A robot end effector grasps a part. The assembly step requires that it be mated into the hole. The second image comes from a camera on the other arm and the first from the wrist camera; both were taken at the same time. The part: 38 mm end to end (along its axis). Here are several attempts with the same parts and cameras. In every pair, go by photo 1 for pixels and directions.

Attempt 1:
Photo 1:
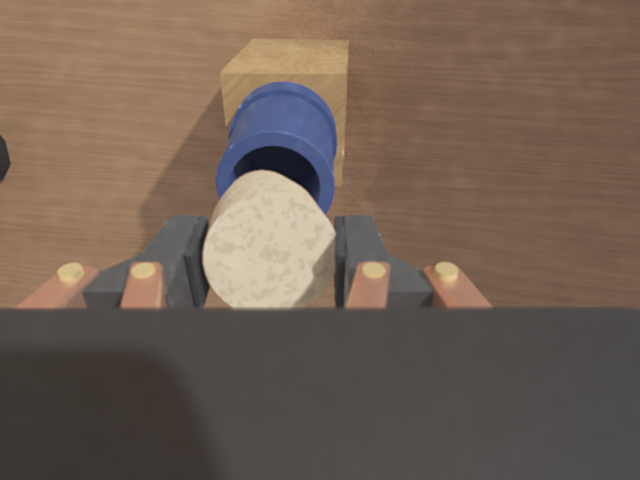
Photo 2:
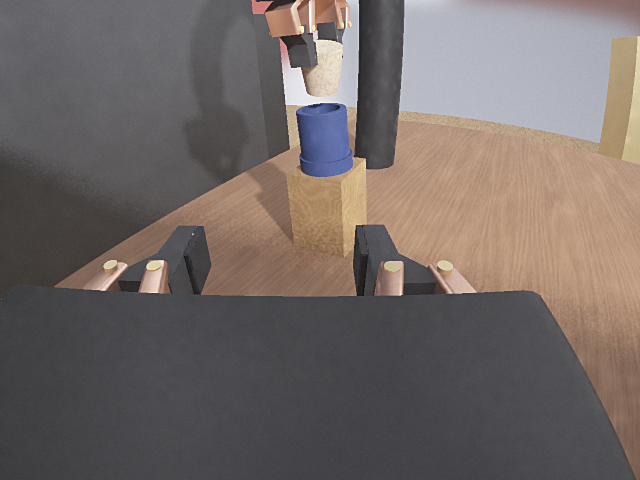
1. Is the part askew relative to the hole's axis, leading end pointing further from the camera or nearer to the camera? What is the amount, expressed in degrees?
Further, 13.2°

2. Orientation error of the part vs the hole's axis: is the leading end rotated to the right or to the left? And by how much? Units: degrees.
Left, 7.5°

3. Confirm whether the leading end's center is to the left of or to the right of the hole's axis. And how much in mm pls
Left, 3 mm

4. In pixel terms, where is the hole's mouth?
(275, 188)

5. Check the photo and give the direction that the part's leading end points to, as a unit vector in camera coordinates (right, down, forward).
[-0.18, -0.38, 0.91]

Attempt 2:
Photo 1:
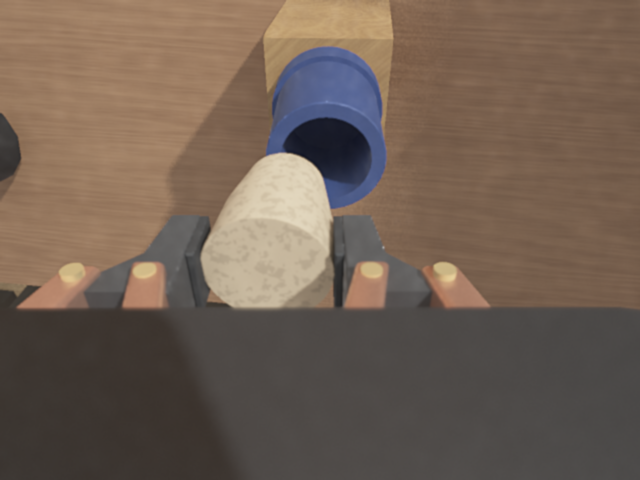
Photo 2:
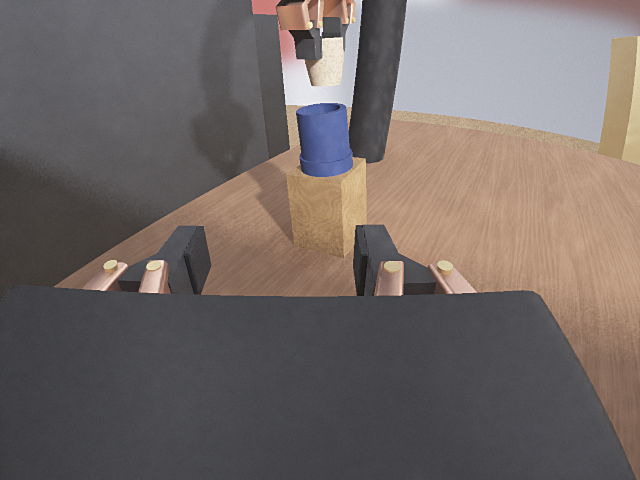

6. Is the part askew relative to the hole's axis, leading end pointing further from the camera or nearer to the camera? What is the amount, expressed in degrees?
Further, 0.3°

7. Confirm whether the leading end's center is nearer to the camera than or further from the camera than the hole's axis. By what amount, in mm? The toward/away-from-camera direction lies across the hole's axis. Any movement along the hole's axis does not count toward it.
Further, 1 mm

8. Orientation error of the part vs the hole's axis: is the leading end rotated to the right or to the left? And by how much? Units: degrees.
Right, 2.2°

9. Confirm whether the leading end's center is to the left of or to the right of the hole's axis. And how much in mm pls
Left, 12 mm

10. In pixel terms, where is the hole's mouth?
(326, 160)

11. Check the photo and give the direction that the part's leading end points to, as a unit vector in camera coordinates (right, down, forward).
[0.06, -0.62, 0.78]
